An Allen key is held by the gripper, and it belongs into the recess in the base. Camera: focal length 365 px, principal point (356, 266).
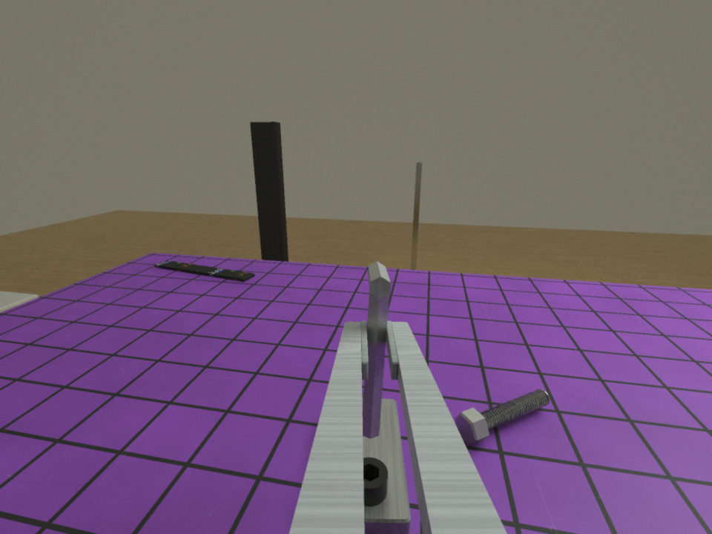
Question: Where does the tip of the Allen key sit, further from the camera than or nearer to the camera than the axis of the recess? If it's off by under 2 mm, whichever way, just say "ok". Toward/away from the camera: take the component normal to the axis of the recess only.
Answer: ok

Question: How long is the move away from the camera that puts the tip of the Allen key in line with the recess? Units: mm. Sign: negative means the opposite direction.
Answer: 0.6

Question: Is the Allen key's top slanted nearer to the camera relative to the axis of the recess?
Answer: No

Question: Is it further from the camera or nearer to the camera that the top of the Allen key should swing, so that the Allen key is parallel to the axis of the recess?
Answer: Nearer

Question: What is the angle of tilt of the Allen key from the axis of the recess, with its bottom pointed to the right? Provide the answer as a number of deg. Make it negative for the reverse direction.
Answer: -2.4

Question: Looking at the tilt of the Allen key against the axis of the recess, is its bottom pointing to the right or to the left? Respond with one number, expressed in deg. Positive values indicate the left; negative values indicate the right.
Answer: 2.4
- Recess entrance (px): (369, 472)
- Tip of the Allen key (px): (369, 432)
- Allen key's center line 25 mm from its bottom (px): (373, 376)
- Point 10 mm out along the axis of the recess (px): (369, 453)
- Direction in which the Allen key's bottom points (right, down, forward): [-0.05, 0.97, 0.23]
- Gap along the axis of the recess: 21.4 mm
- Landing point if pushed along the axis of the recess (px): (369, 473)
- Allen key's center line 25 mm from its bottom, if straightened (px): (370, 380)
